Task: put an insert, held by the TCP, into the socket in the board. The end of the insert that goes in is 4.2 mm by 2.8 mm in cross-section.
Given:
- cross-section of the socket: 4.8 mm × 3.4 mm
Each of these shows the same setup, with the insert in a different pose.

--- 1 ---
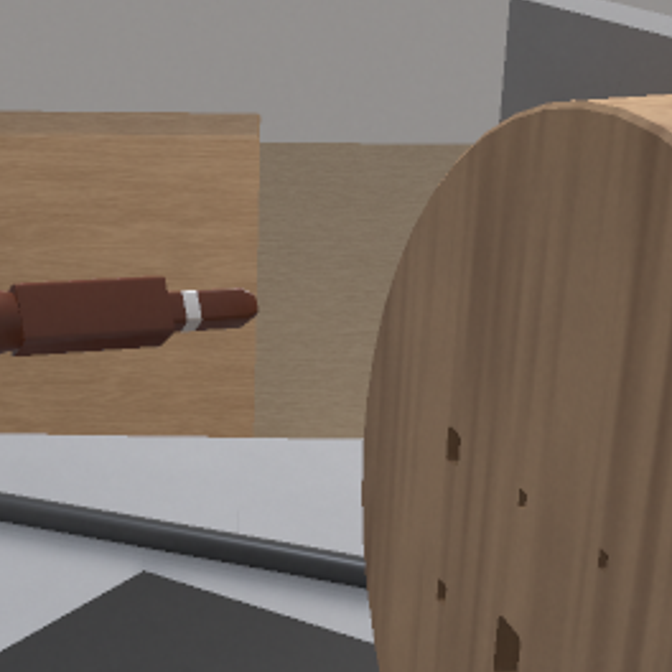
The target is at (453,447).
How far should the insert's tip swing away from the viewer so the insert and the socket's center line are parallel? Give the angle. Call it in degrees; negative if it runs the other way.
-6

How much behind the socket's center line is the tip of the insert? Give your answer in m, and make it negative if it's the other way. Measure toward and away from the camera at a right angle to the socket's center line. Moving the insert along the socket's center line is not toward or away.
-0.0087

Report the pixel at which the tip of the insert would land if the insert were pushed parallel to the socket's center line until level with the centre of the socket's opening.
(472,284)

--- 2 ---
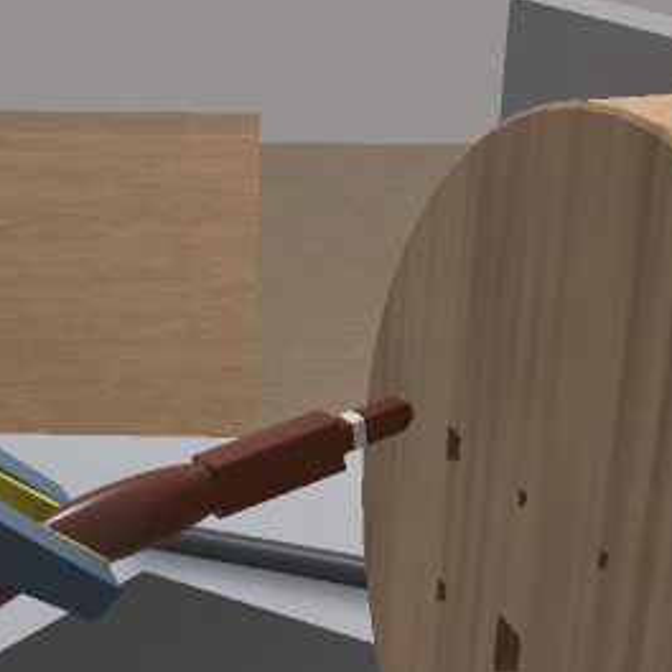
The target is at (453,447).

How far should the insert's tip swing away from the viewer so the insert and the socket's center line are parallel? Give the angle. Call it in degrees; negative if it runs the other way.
-8

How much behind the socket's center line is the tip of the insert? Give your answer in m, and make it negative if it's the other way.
-0.0046

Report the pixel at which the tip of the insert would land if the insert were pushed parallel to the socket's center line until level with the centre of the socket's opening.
(466,403)

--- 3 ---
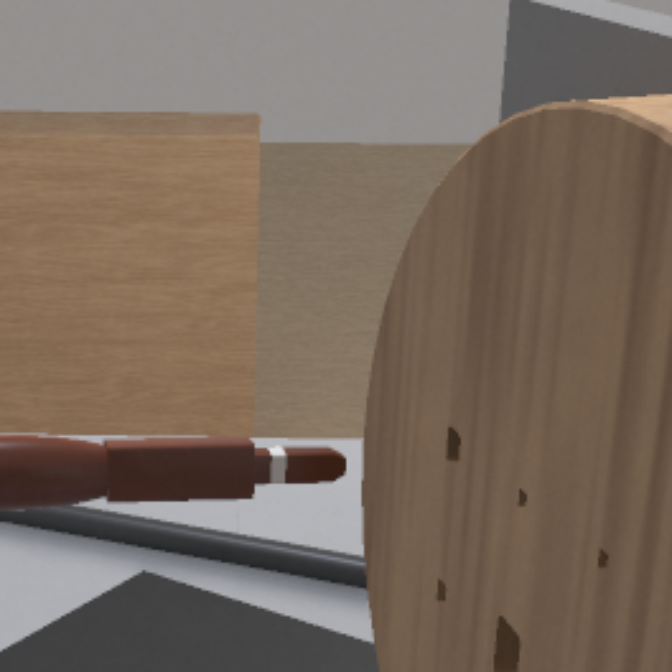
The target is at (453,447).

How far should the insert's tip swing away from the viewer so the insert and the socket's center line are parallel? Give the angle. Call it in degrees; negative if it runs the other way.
8

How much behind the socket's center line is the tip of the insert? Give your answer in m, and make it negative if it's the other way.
-0.0037

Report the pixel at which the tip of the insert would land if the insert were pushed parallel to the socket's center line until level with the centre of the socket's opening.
(467,449)

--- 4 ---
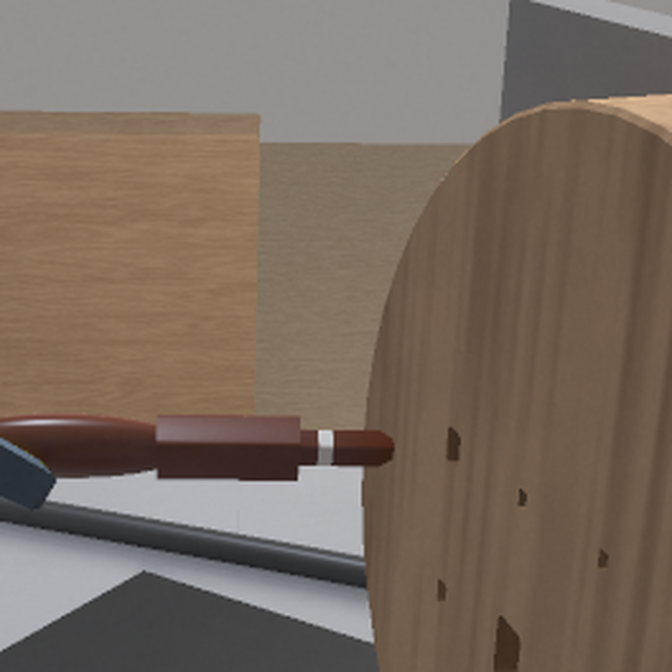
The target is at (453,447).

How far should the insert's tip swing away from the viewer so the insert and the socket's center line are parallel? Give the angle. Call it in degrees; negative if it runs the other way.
17

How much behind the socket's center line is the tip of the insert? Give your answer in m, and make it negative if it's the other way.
-0.0017

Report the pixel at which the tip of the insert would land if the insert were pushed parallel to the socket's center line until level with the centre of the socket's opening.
(459,441)

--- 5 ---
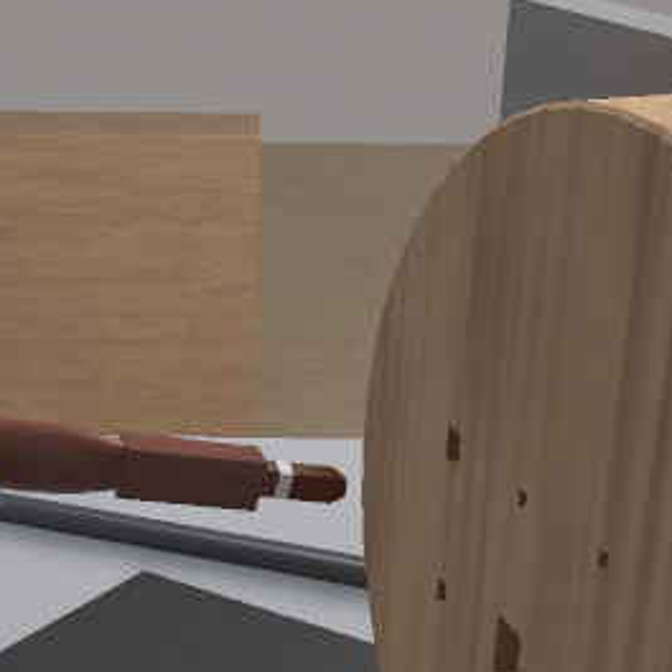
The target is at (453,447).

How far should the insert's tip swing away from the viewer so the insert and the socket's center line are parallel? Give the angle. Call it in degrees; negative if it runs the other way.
1

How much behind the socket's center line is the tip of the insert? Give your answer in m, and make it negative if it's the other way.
0.0014

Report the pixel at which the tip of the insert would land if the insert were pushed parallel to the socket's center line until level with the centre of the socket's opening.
(451,473)

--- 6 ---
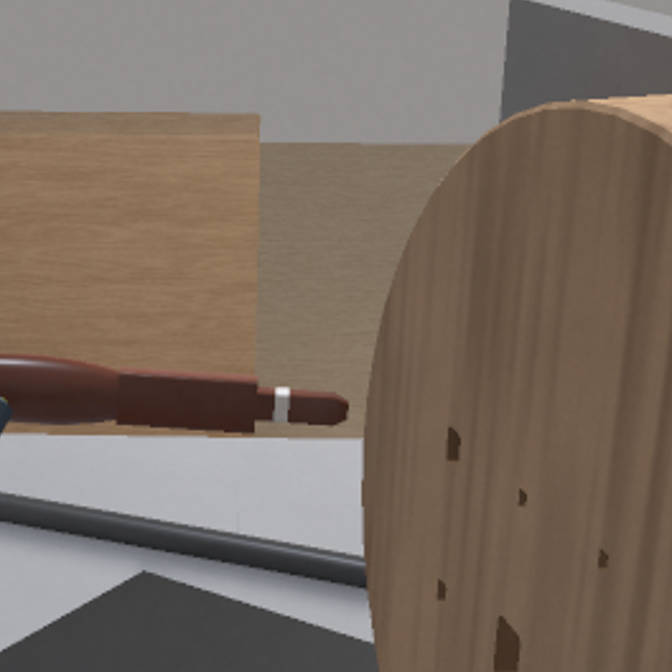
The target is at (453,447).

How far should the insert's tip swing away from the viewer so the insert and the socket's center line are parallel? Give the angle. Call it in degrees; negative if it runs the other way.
19

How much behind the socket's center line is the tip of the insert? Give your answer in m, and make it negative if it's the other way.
0.0058

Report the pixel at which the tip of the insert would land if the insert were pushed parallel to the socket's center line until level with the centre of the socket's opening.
(427,401)

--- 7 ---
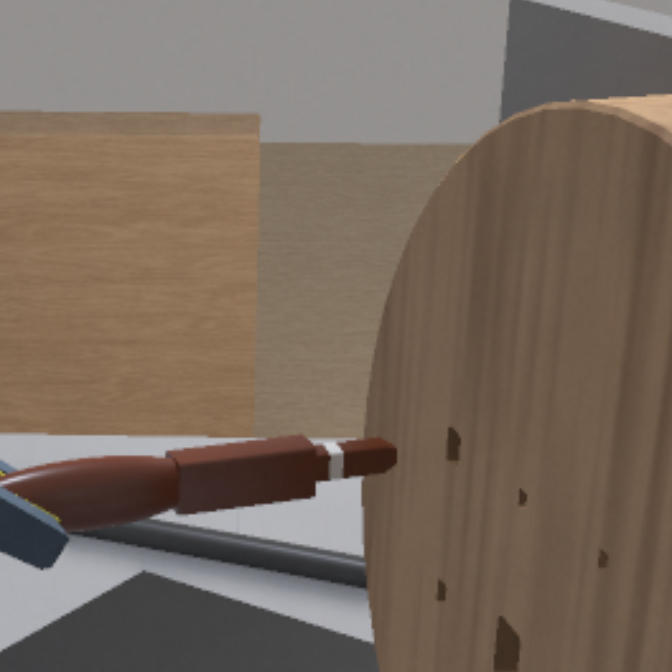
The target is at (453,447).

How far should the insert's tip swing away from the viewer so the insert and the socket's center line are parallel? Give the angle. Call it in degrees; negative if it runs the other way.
0

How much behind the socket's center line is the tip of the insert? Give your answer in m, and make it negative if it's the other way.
0.0000

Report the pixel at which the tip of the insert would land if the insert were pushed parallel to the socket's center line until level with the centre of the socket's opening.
(453,447)

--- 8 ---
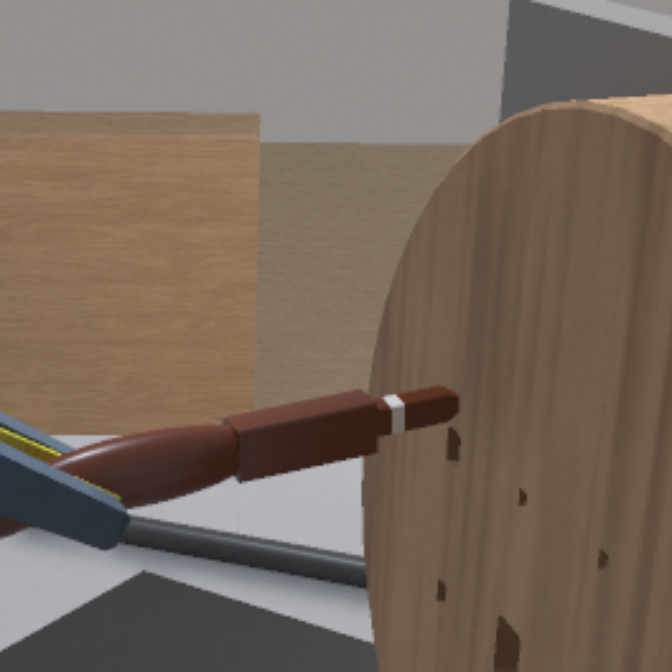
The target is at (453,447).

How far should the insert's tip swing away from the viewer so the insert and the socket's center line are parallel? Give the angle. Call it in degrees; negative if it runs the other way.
2

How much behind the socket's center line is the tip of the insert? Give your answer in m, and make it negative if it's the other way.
-0.0070

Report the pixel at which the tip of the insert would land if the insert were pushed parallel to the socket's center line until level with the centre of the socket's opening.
(474,400)
